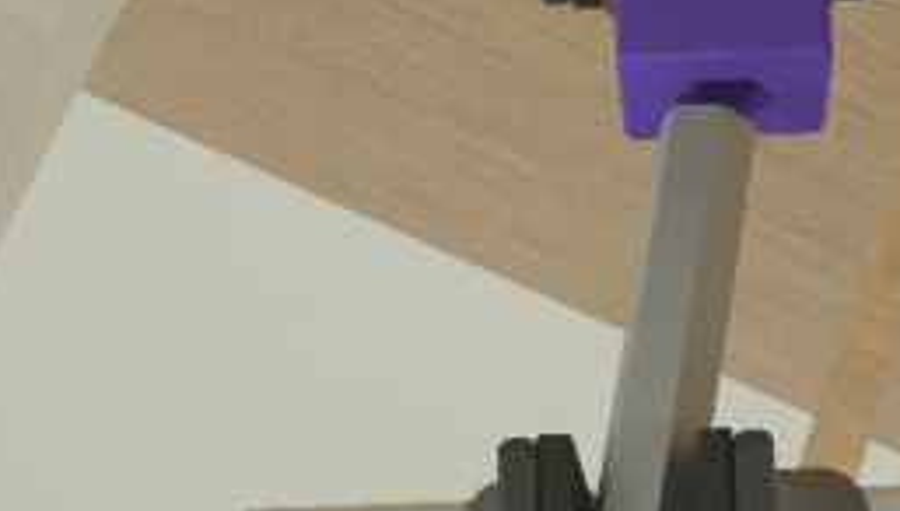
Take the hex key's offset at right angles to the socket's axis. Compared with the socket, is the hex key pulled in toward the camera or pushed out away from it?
Pulled in
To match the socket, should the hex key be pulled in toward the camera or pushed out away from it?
Pushed out
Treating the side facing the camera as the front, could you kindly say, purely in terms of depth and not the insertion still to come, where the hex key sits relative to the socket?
In front of it
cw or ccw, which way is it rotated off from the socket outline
ccw
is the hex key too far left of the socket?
yes
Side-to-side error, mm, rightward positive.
-1 mm
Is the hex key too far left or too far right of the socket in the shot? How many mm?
Left, 1 mm
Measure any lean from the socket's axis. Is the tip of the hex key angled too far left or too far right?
Too far right
